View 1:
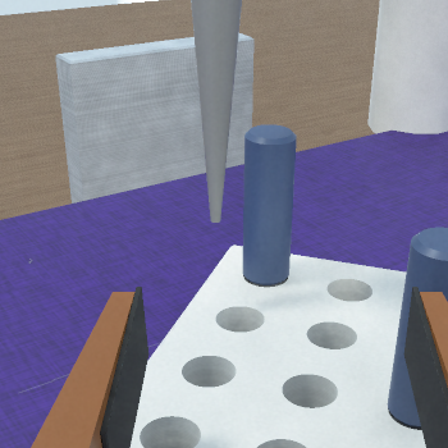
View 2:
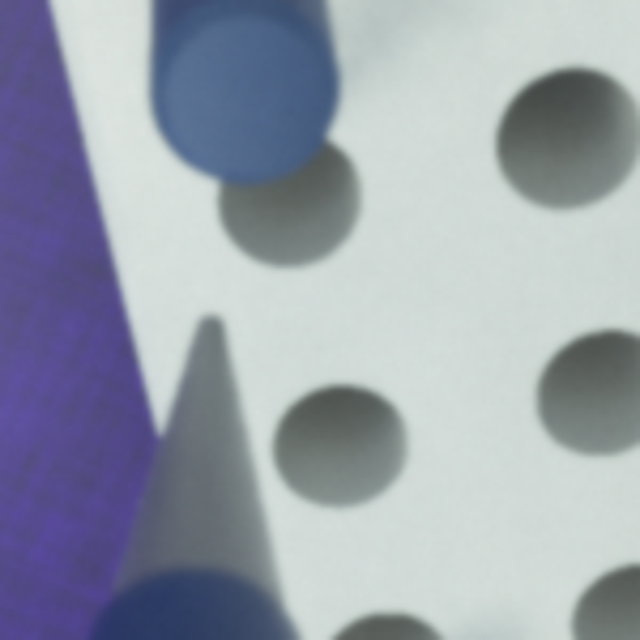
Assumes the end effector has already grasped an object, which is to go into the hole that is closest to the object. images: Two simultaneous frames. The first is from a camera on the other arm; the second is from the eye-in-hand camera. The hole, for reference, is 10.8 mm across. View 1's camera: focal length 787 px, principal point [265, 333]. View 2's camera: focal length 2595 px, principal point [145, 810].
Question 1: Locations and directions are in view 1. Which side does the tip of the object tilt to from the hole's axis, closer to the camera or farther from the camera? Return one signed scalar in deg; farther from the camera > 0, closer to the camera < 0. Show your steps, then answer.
If it were straight, the object would be seen about 65° from end-on
It's seen about 69° from end-on
Its back end leans 69 - 65 = 4° farther from the camera, so its tip points closer to the camera
Answer: -4

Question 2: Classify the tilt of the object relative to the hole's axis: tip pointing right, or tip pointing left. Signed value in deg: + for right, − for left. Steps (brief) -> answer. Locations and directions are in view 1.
Tip at [215, 220]
30 mm back along its center line: [216, 71]
If it were straight, that would be at [214, 74]
The difference has a component of 1.1 px right
At about 5.32 px/mm, that's 1.1 / 5.32 = 0.2 mm
Its back end leans asin(0.2 / 30) = 0° that way
Answer: 0

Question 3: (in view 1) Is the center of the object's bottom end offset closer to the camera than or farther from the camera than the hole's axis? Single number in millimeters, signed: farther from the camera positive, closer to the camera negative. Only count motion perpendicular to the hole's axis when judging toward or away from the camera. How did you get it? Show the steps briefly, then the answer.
View 1: tip at [215, 220], hole at [240, 318]
View 2: tip at [210, 327], hole at [289, 199]
Let g be the gap along the axis, d the offset away from view 1's camera, and s the offset to the right in view 1
s ≈ -5.4 mm
In view 1 it looks 20.3 mm out along the axis: 0.85 g + 0.53 d + 0.01 s = 20.3
In view 2 it looks 7.6 mm out along the axis: 0.37 g - 0.85 d - 0.37 s = 7.6
Solving: g = 22.1 mm, d = 3.0 mm
Answer: 3.0
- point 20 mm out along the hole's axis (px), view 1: [241, 236]
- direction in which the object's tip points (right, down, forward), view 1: [-0.03, 0.88, 0.48]
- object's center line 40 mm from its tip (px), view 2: [198, 591]
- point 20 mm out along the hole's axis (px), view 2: [301, 311]
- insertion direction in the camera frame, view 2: [0.01, -0.57, 0.82]
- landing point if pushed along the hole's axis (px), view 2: [206, 202]
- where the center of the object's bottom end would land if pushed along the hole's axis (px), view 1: [215, 311]
